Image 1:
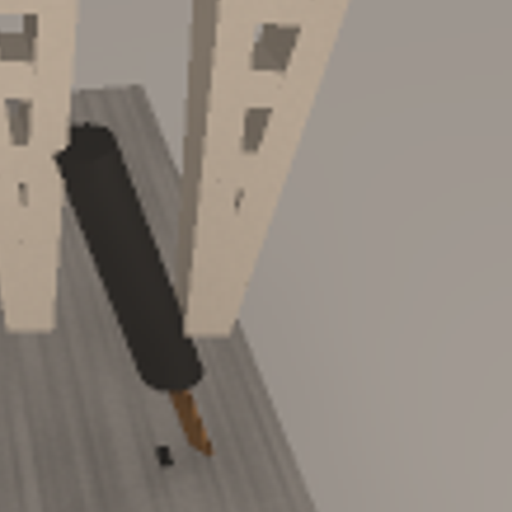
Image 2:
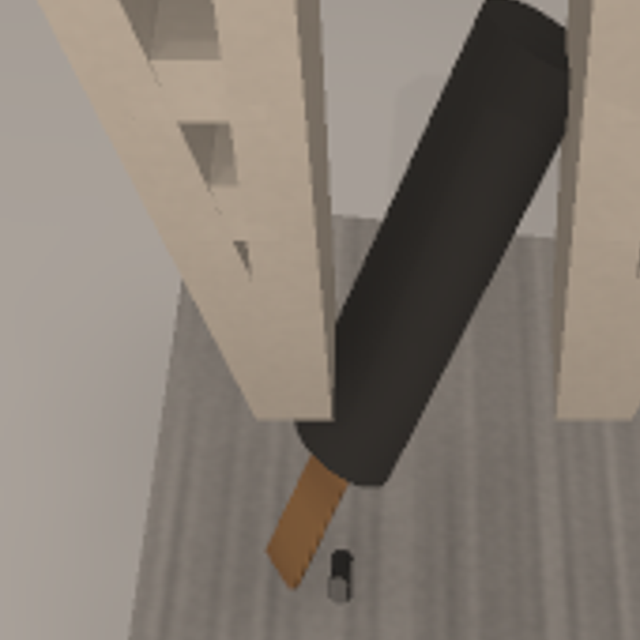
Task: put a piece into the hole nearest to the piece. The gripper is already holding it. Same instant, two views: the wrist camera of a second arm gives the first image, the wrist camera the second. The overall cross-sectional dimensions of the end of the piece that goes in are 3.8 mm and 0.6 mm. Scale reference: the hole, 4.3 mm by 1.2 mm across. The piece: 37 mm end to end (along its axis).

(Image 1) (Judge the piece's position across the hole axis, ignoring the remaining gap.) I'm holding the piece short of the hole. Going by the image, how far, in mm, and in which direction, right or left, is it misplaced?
3.7 mm, right

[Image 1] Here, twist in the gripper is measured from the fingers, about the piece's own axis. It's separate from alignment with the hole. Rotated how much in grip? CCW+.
+32°

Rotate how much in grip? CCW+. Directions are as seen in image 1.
-32°

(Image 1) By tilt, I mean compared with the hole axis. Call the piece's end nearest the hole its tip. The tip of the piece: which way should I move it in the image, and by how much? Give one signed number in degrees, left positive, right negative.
15°

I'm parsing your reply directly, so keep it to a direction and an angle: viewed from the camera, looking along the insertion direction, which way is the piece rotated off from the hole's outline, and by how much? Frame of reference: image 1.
counterclockwise 29°

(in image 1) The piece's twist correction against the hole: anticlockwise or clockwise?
The twist correction is clockwise.

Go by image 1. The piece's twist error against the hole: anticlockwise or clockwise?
The twist error is anticlockwise.

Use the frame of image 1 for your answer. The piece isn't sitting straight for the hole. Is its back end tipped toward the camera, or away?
Toward

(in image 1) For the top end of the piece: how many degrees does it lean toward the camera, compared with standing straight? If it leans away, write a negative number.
+12°

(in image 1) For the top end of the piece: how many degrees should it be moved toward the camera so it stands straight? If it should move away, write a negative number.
-12°
